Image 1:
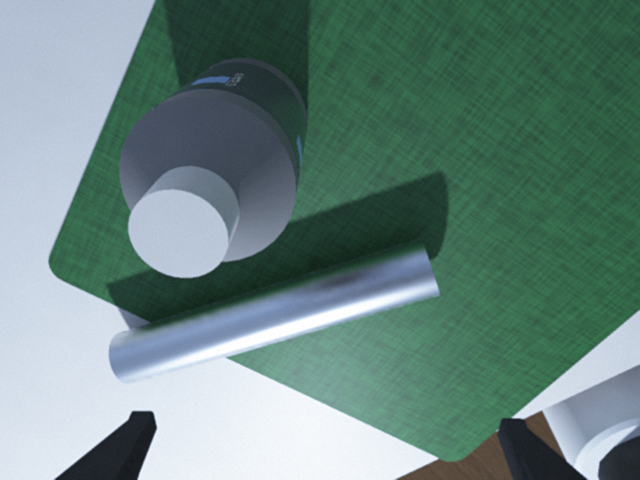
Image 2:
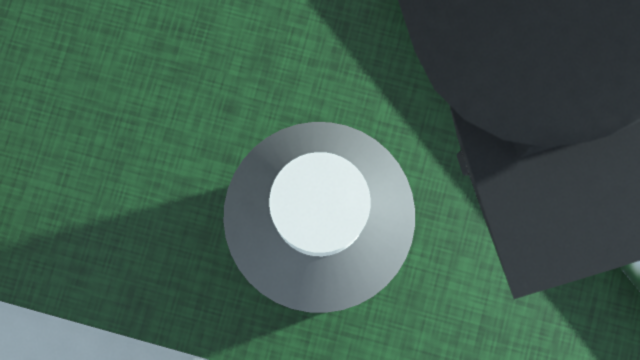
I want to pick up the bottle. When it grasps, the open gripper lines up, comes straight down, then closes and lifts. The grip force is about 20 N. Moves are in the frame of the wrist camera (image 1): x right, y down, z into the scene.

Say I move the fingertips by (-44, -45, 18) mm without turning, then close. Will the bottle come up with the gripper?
Yes.
